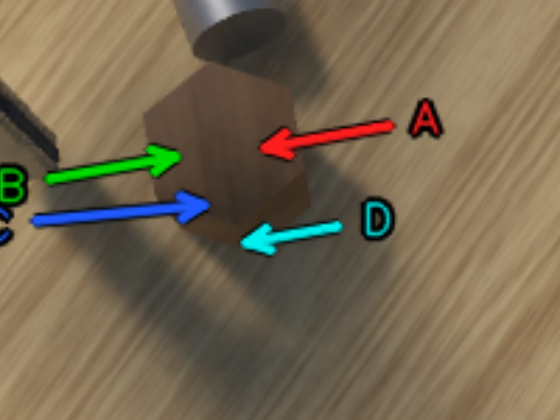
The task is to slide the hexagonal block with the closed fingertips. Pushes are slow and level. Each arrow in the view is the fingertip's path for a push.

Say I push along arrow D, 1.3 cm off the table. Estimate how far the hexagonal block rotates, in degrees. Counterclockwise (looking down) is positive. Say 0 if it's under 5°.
-21

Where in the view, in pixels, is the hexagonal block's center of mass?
(232, 162)

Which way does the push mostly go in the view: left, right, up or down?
left

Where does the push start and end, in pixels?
From (337, 226) to (246, 242)
